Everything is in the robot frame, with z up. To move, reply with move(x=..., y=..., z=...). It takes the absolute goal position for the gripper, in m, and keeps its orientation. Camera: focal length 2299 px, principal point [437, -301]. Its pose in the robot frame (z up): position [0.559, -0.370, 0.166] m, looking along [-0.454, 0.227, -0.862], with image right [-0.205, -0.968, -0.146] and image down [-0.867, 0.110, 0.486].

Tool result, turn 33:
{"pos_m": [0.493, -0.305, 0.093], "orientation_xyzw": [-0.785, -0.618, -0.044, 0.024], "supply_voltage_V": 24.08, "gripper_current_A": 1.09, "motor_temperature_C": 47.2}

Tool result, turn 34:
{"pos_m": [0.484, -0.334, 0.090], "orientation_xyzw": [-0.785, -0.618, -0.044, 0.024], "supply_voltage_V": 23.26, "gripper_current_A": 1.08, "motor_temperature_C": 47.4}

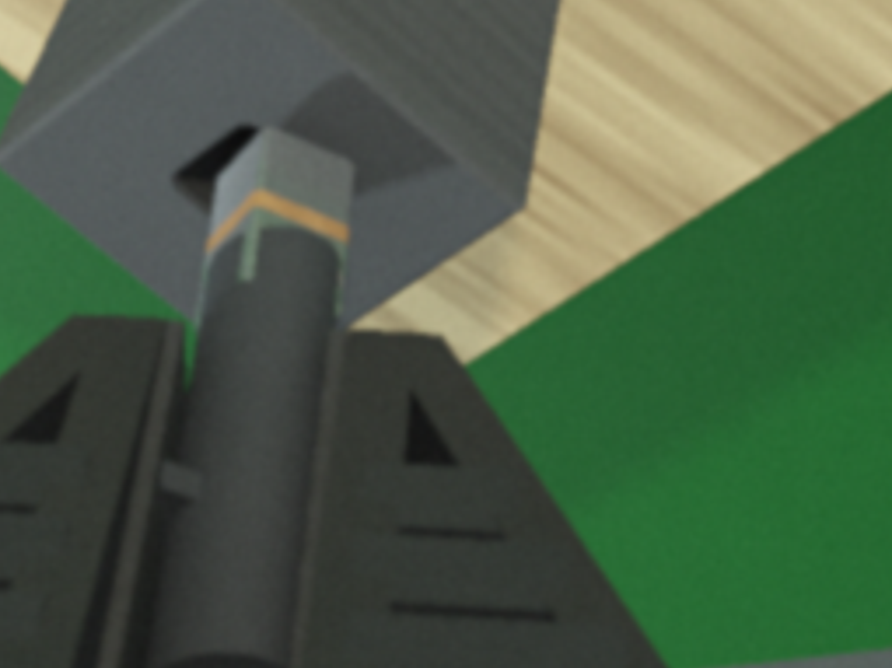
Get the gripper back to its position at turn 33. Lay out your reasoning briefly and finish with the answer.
Now at [0.484, -0.334, 0.090]
Move by [0.009, 0.029, 0.003]
x: 0.484 + 0.009 = 0.493
y: -0.334 + 0.029 = -0.305
z: 0.090 + 0.003 = 0.093
=> move(x=0.493, y=-0.305, z=0.093)
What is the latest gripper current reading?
1.08 A
